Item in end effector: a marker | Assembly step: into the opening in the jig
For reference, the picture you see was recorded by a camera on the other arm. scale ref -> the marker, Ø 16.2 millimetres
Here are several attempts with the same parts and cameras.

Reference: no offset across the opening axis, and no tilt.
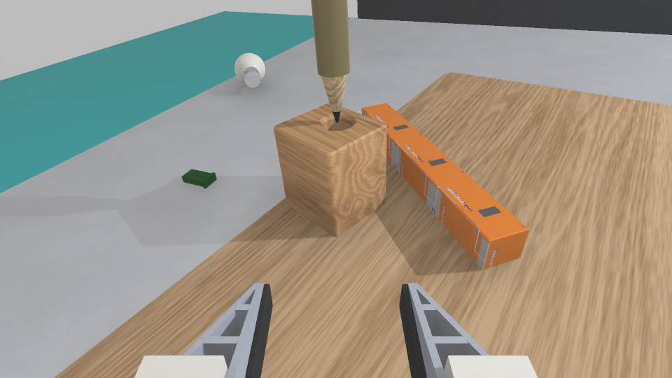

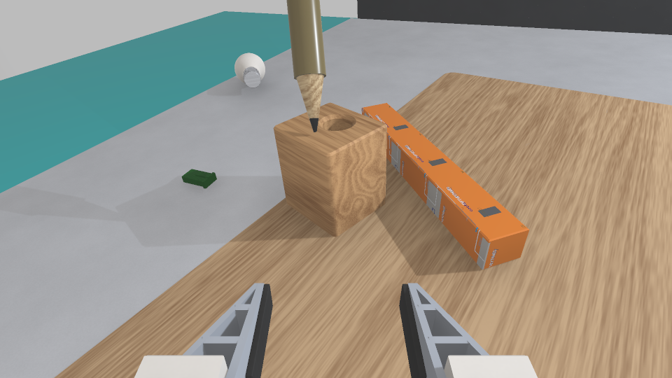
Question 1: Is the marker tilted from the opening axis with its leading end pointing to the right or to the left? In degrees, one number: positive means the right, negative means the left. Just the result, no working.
0
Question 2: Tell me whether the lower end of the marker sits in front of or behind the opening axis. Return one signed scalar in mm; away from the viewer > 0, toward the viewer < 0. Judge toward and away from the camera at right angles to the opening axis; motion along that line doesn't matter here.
-13.4
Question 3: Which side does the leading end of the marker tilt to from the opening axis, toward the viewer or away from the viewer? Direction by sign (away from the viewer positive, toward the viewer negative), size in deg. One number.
-31
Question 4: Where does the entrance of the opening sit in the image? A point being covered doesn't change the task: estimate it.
(337, 122)
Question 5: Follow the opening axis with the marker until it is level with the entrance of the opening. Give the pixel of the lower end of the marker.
(315, 135)
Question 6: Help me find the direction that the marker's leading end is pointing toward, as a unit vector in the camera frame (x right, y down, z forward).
[0.09, 0.99, 0.09]

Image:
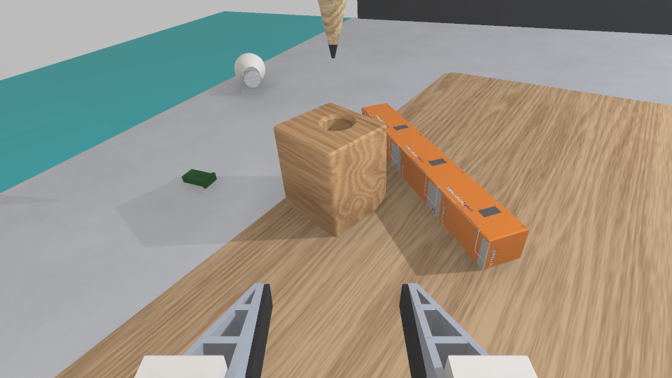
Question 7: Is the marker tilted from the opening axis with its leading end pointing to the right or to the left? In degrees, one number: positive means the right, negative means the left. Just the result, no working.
-3
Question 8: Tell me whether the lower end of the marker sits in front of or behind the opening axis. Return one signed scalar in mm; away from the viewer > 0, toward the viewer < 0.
4.8
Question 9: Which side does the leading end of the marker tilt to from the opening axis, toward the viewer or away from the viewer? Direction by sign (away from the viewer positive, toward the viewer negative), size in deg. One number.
-3
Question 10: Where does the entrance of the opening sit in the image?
(337, 122)
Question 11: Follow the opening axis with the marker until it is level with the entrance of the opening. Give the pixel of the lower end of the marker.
(337, 118)
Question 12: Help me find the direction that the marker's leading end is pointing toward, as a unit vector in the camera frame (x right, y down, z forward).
[0.01, 0.84, 0.55]

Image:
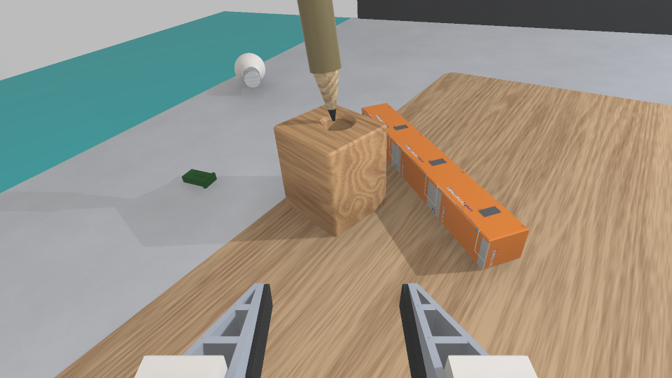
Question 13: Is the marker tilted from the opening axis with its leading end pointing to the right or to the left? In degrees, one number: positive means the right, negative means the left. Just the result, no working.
5
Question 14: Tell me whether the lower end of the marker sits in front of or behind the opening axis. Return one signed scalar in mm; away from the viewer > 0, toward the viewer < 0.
0.7
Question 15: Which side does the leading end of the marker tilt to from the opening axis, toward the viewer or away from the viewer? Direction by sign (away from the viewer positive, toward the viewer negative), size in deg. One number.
-6
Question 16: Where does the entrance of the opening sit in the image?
(337, 122)
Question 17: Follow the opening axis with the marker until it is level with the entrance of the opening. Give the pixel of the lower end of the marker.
(333, 121)
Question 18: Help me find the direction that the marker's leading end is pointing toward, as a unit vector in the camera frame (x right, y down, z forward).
[0.15, 0.86, 0.50]

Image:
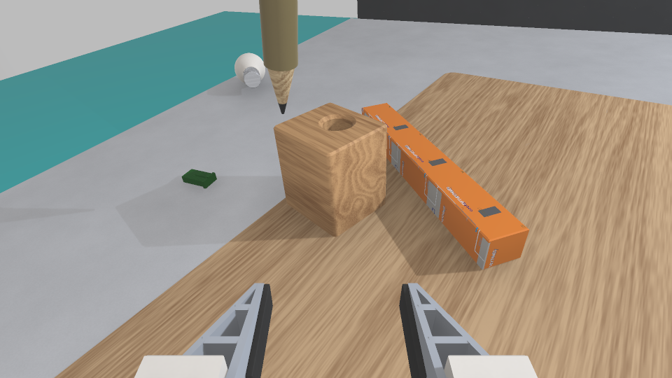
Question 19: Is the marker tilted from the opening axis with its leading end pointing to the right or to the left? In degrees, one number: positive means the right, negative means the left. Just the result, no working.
-6
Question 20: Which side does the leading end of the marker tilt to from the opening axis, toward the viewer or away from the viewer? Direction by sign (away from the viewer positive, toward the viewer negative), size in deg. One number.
8
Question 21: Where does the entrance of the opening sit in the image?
(337, 122)
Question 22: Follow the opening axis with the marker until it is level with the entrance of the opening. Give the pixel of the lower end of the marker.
(285, 127)
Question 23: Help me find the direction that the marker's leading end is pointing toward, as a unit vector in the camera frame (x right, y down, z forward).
[-0.06, 0.72, 0.69]

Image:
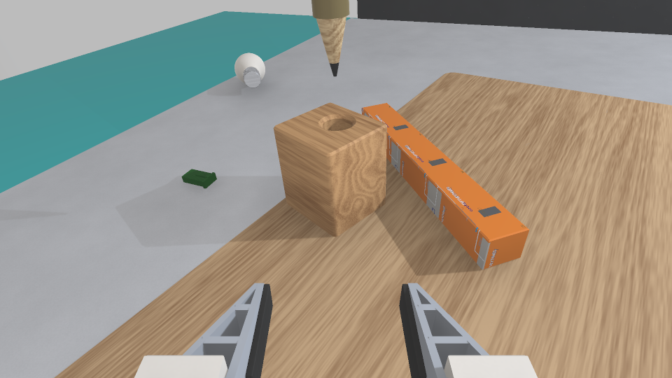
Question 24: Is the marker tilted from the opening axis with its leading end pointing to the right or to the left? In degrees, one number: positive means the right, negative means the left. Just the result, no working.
0
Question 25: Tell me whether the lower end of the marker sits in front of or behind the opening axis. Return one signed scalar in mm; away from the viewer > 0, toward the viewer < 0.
-6.7
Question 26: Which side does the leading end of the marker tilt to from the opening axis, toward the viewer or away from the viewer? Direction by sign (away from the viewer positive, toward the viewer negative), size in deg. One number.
0
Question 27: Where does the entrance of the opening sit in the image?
(337, 122)
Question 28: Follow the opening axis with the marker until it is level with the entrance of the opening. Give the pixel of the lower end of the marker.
(338, 127)
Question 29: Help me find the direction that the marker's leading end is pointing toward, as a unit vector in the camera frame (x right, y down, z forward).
[0.06, 0.81, 0.59]

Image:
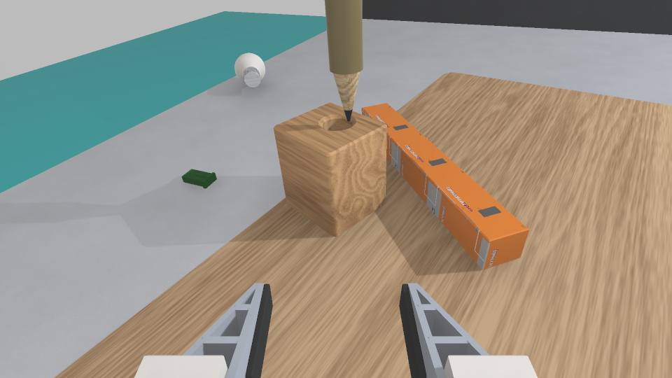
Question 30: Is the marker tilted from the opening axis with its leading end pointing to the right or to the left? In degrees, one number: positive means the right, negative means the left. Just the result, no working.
0
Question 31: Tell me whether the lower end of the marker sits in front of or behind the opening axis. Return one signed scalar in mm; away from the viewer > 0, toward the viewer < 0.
-5.2
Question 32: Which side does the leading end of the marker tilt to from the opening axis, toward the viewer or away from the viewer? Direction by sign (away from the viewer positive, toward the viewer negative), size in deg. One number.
0
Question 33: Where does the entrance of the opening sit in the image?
(337, 122)
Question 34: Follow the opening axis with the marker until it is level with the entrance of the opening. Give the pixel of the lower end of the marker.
(348, 125)
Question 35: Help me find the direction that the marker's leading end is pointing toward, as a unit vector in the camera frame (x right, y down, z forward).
[0.06, 0.80, 0.59]

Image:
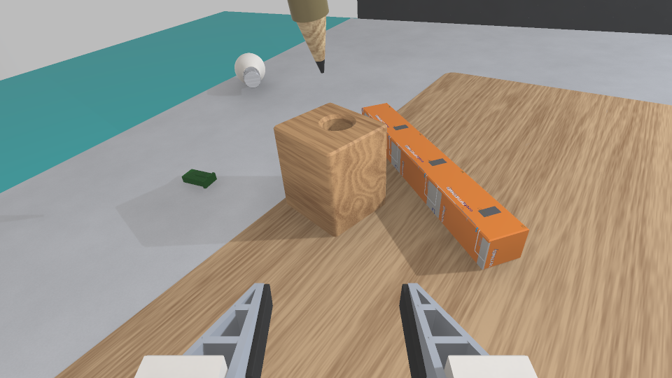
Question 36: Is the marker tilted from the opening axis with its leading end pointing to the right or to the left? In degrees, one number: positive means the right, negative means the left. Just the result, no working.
6
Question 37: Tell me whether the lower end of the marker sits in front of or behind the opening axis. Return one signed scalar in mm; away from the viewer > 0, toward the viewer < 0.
-7.4
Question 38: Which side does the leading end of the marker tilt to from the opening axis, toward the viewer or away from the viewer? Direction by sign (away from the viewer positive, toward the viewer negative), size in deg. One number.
10
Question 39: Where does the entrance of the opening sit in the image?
(337, 122)
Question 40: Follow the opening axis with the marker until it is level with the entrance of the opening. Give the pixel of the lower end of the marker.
(327, 129)
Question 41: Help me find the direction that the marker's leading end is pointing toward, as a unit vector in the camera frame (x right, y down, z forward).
[0.16, 0.68, 0.71]
